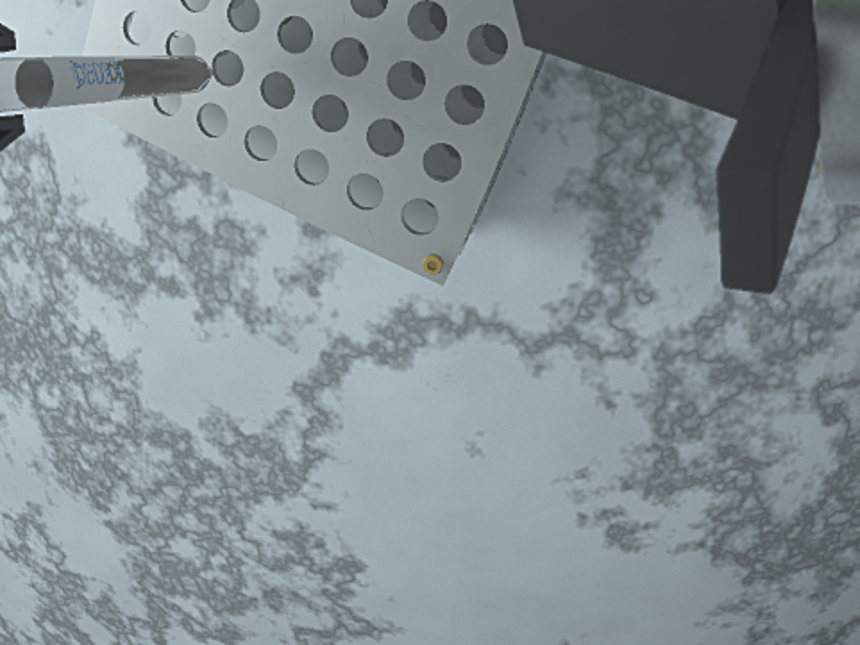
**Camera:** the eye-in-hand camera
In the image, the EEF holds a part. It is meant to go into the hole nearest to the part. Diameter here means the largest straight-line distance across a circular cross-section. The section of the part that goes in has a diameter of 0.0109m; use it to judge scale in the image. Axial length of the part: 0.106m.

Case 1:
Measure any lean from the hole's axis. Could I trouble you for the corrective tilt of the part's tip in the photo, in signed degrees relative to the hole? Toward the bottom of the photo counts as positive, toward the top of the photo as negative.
-6°
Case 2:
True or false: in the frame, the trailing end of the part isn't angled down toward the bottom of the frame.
True
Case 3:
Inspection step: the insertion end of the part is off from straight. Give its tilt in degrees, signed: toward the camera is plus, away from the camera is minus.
-3°
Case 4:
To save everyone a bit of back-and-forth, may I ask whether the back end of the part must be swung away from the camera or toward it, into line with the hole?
Away
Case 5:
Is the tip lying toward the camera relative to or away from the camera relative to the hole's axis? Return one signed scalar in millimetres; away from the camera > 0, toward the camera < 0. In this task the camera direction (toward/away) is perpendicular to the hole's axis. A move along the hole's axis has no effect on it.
0
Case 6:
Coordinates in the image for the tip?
(209, 73)
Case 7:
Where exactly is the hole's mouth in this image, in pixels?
(227, 68)
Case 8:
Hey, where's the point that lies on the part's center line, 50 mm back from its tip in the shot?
(112, 78)
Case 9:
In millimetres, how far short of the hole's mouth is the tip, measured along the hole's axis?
12 mm
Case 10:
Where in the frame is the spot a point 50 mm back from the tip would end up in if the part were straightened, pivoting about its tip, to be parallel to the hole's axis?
(107, 101)
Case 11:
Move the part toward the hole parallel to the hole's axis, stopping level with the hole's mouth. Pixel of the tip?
(228, 68)
